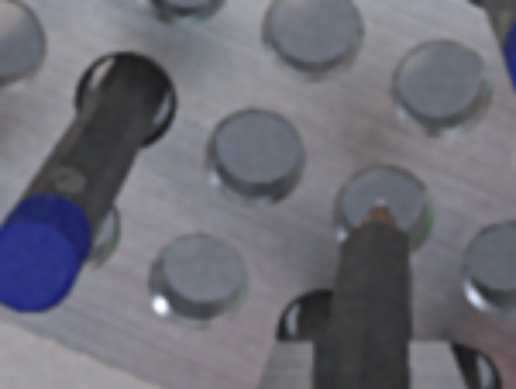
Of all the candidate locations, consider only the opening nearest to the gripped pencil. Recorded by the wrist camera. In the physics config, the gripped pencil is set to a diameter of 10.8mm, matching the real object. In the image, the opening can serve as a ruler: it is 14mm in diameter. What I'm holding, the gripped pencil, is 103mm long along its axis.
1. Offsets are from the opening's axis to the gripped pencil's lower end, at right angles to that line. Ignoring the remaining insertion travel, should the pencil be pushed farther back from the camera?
Yes.

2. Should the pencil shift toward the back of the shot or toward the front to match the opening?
Toward the back

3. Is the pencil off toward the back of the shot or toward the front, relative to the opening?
Toward the front

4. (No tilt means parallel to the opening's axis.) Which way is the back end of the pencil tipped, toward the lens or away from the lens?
Toward the lens

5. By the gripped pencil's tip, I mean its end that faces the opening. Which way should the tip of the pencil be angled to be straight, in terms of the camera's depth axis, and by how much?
Toward the camera, 3°

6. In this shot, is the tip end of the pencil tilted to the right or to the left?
It's tilted to the right.
